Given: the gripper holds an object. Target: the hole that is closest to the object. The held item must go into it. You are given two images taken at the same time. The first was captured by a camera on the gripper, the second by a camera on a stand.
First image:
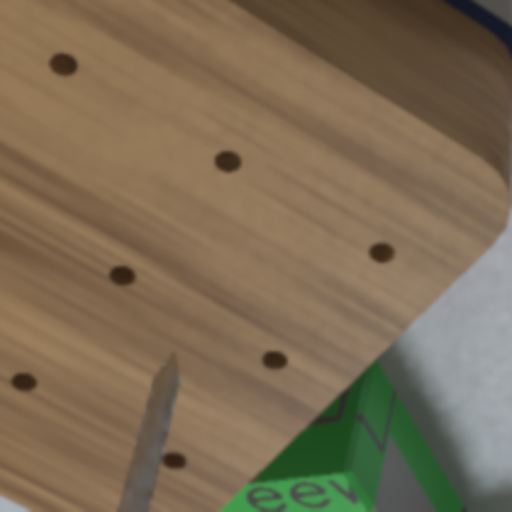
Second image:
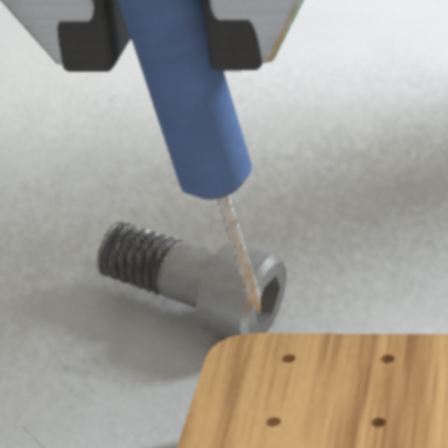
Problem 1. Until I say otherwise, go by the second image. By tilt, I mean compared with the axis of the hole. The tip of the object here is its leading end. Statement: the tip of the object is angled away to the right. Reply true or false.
true
